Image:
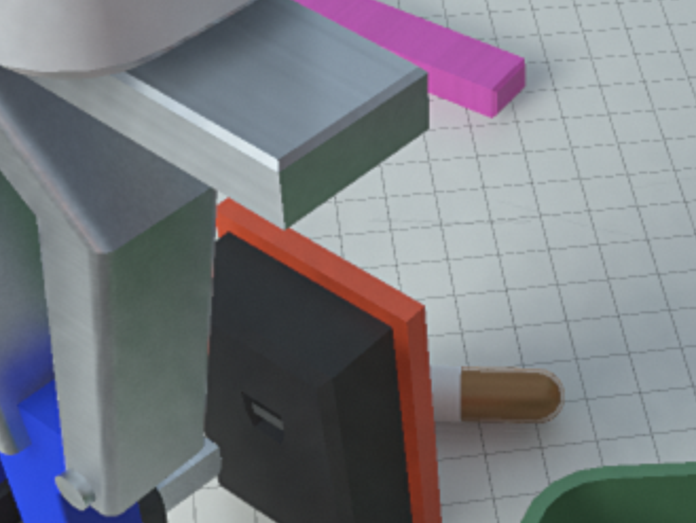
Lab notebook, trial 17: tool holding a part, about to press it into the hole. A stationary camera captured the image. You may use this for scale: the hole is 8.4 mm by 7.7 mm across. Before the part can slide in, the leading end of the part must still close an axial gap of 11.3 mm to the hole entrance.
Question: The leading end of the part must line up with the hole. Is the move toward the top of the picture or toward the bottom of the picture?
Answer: down
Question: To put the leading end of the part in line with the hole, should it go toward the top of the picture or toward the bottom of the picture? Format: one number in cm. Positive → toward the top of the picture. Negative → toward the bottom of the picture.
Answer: -0.24
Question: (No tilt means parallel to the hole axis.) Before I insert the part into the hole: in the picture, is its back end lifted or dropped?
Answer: Lifted
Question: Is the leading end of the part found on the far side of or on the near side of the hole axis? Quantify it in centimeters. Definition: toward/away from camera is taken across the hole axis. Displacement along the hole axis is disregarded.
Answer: near side, 0.15 cm
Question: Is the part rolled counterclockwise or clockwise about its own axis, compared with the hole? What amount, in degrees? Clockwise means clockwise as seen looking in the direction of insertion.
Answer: clockwise, 1°
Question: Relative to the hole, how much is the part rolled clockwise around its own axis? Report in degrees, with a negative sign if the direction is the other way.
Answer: 1
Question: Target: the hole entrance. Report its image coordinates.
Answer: [264, 419]
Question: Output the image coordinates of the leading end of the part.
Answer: [203, 449]
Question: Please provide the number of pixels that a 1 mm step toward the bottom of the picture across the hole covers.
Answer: 6.5
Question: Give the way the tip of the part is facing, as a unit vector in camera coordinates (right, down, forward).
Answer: [0.61, -0.58, 0.55]
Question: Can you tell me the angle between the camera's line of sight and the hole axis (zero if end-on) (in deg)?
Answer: 66°
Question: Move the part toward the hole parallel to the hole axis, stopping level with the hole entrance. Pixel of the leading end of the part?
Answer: [256, 405]
